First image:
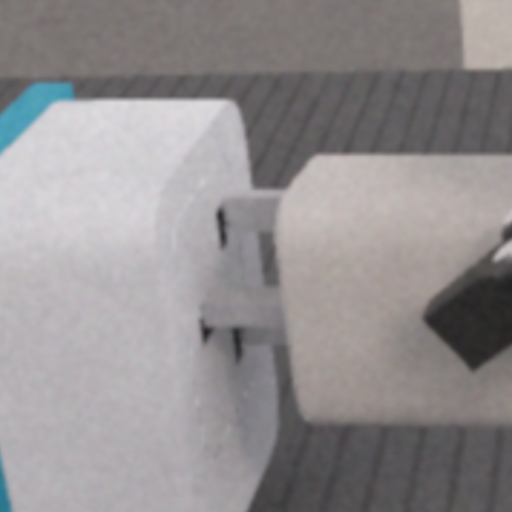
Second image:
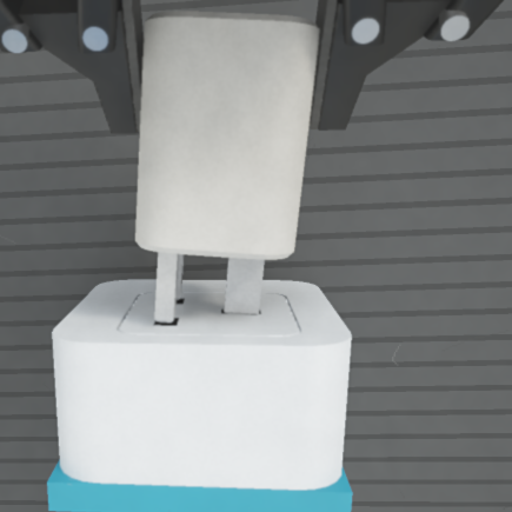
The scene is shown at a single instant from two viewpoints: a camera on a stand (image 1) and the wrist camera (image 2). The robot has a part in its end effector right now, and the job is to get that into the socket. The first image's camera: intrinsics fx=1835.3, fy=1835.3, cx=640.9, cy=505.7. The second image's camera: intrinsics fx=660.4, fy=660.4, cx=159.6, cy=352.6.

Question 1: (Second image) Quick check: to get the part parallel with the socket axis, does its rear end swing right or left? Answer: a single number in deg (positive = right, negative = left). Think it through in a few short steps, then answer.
Tip at (209, 310)
50 mm back along its center line: (227, 82)
If it were straight, that would be at (211, 82)
The difference has a component of 16.0 px right
At about 4.71 px/mm, that's 16.0 / 4.71 = 3.4 mm
Its rear end leans asin(3.4 / 50) = 4° that way, so its tip points left
So: -4
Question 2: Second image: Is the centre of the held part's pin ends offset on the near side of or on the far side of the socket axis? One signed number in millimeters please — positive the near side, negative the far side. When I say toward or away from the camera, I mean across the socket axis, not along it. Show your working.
The second image: tip at (209, 310), socket at (209, 311)
The first image: tip at (220, 288), socket at (217, 306)
Let g be the gap along the axis, d the offset away from the second image's camera, and s the offset to the right in the second image
s ≈ -0.1 mm
In the second image it looks 0.2 mm out along the axis: 0.97 g + 0.23 d = 0.2
In the first image it looks -3.0 mm across the axis (down is positive): 0.91 d + 0.41 s = -3.0
Solving: g = 1.0 mm, d = -3.3 mm
So: 3.3
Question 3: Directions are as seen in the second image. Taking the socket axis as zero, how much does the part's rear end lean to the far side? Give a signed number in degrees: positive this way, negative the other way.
-1
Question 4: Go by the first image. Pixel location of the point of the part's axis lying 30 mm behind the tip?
(388, 290)
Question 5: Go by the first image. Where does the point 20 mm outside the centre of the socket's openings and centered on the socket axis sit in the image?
(330, 305)
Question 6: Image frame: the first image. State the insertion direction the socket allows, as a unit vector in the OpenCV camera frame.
[-1.00, 0.00, 0.03]
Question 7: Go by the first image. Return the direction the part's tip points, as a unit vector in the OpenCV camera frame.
[-0.99, -0.02, 0.10]
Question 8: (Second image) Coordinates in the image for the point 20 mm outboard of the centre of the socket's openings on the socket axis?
(210, 226)
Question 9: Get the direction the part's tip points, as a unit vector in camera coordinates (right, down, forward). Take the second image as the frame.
[-0.05, 0.95, 0.30]
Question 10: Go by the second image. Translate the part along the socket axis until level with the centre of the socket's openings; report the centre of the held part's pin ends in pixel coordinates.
(209, 314)
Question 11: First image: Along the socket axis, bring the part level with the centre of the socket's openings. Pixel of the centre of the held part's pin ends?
(215, 288)
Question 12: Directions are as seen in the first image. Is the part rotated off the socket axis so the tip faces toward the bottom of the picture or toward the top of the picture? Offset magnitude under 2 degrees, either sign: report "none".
none
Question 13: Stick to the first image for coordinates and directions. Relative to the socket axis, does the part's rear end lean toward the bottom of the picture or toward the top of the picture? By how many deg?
down, 1 degree
